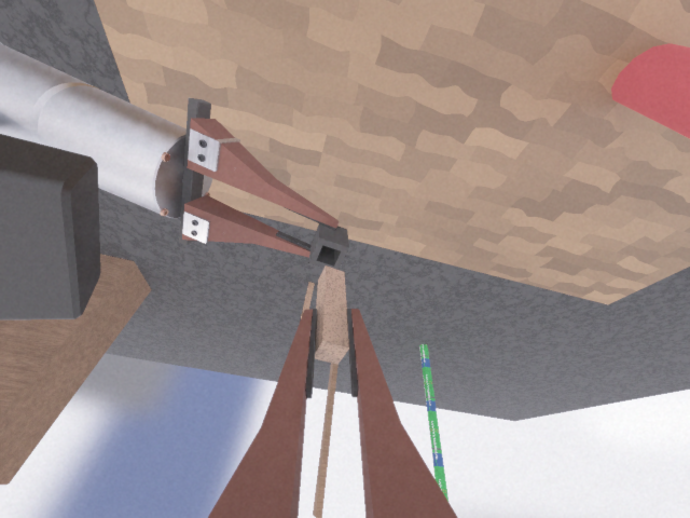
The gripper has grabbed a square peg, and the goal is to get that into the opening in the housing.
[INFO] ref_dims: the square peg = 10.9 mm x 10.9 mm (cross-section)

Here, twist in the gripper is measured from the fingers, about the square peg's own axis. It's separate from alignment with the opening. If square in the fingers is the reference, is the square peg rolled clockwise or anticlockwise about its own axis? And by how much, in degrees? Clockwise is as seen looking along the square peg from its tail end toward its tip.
23° clockwise
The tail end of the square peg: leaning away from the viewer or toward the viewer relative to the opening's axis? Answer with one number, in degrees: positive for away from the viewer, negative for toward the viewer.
0
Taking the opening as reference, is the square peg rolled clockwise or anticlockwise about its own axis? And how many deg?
2° clockwise
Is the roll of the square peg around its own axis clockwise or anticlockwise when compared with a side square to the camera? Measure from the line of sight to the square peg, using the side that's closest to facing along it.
clockwise
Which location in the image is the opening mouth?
[328, 256]
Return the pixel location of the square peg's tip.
[331, 276]
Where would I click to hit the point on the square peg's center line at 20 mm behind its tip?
[330, 301]
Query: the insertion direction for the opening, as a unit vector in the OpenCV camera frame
[-0.04, -0.54, 0.84]
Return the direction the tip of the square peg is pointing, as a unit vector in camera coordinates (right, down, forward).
[-0.04, -0.54, 0.84]
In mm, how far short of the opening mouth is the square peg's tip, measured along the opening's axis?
20.0 mm
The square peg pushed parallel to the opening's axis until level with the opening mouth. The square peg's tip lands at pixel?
[331, 256]
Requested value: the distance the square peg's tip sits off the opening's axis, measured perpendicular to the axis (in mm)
1.6
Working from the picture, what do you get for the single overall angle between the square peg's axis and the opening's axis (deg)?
0
